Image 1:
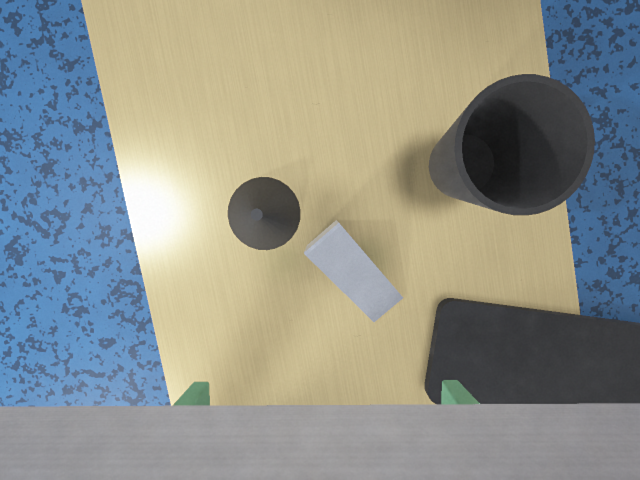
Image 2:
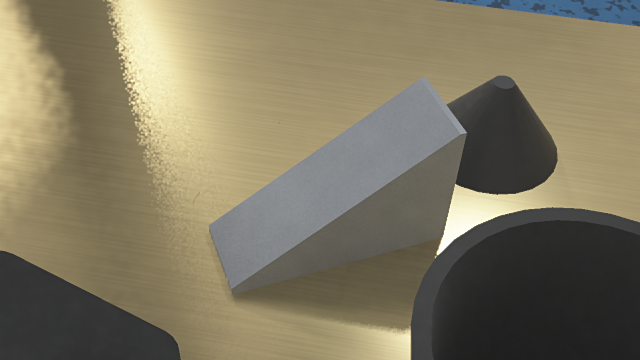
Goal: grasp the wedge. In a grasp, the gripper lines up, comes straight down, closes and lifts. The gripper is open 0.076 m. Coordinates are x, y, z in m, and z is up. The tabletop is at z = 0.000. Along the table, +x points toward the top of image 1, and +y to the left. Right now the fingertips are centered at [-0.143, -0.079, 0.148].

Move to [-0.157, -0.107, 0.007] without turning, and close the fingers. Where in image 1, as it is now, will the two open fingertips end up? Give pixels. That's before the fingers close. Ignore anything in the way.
[310, 318] and [419, 317]

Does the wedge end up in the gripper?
No.
